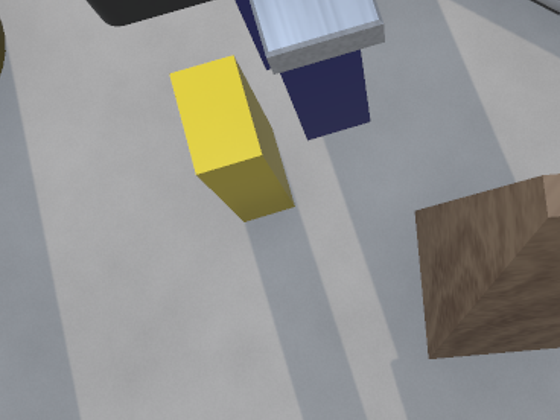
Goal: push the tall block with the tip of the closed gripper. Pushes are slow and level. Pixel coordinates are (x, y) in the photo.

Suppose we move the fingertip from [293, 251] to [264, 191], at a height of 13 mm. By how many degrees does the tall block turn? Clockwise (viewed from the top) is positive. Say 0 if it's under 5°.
0
